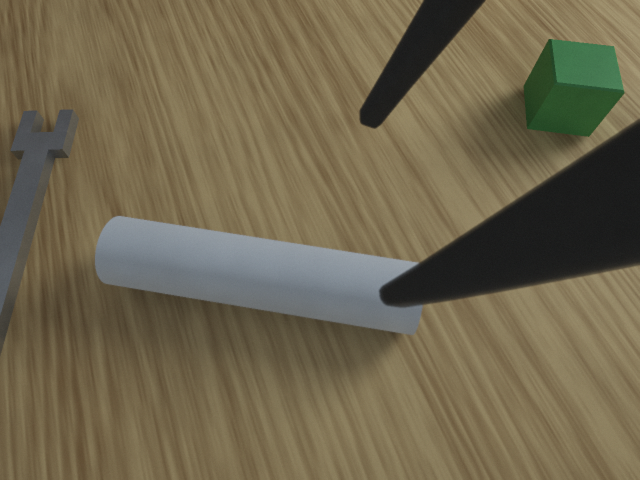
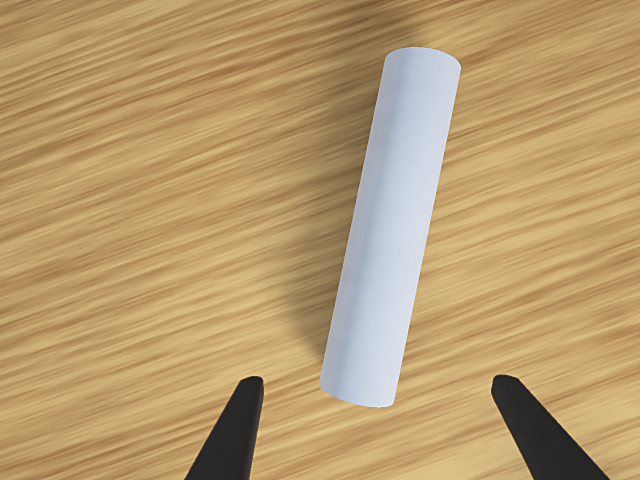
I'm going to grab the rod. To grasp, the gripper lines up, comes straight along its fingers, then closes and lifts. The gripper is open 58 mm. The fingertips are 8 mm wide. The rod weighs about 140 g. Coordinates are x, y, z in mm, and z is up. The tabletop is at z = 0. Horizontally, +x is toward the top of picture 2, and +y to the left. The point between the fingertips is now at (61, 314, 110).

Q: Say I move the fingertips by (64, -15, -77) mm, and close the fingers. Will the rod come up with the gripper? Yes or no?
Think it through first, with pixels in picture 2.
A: Open fingertips: (324, 183) and (458, 181)
Their height above the table: 33 mm
Way in: clear.
The fingers overlap it by 4 mm from their tips.
They meet a corner or a slope.
That's too steep for friction to hold.
Answer: No
